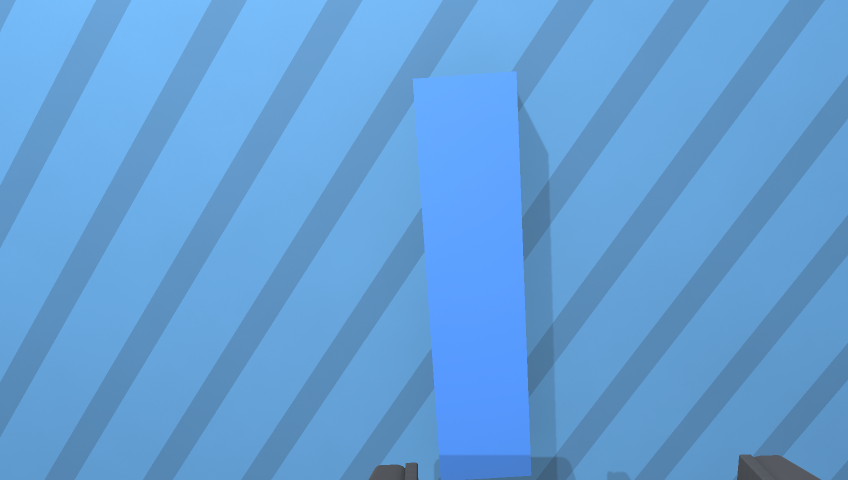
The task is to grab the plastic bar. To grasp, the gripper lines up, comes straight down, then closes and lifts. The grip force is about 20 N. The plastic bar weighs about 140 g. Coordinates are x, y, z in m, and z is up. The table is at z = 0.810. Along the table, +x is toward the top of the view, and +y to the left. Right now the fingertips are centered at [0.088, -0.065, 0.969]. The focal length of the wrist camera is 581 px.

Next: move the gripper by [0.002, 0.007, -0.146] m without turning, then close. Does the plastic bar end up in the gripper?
Yes

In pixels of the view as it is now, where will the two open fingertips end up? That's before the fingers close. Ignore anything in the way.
[405, 280] and [547, 276]

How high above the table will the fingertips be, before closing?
0.013 m

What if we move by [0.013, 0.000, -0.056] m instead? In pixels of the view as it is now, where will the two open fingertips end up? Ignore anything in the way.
[420, 323] and [638, 317]

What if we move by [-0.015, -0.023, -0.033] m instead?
[507, 456] and [751, 449]

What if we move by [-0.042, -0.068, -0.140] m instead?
[573, 379] and [713, 375]

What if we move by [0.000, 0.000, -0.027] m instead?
[417, 414] and [676, 408]

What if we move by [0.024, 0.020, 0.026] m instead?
[282, 442] and [713, 431]
